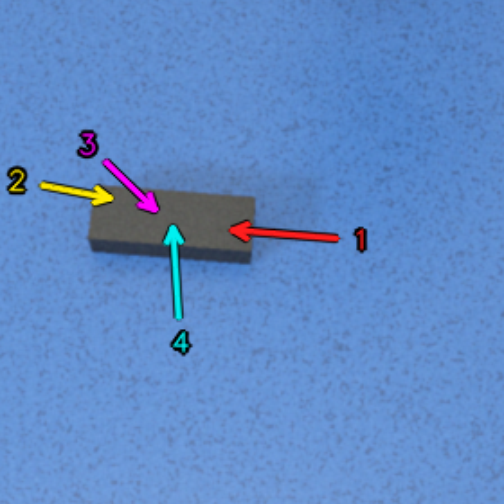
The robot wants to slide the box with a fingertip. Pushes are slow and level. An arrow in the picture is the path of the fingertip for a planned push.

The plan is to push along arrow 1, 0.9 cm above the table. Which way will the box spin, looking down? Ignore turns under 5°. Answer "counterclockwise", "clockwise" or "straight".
straight
